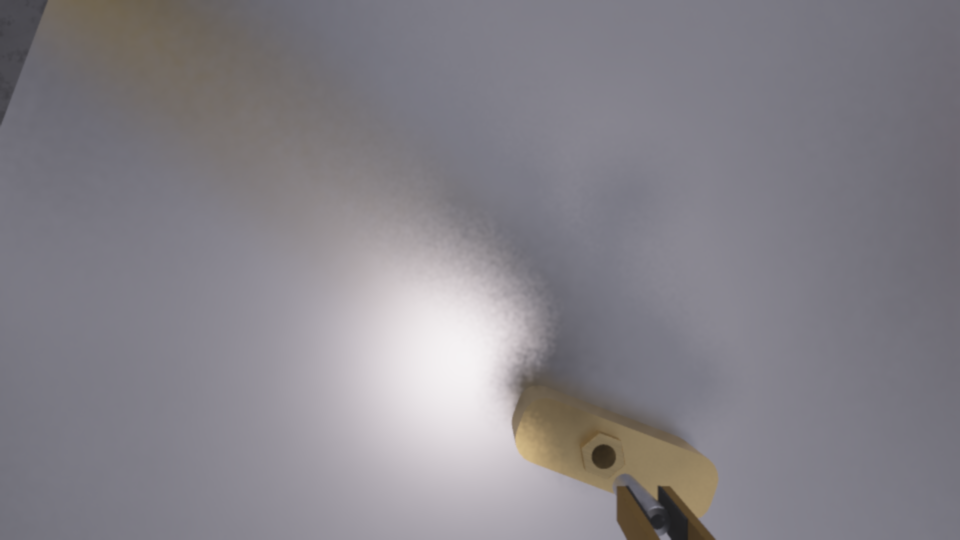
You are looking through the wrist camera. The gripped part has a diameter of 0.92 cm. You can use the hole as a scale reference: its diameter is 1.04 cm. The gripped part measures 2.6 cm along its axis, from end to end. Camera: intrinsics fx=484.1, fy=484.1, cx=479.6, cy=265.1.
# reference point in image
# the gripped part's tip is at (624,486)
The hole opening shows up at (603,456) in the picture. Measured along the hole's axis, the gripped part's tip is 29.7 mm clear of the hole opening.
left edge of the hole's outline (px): (591,456)
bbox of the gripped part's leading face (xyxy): [612, 473, 637, 499]
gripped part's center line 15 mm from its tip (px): (642,505)
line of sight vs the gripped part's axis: 30°
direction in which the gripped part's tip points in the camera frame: [-0.09, 0.04, 1.00]
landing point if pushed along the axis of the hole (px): (603,456)

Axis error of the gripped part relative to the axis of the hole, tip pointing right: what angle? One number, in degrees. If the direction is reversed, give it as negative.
-5

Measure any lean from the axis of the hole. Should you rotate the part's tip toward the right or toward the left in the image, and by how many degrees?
Toward the right, 5°

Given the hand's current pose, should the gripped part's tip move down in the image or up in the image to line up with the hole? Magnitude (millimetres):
0 mm
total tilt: 5°
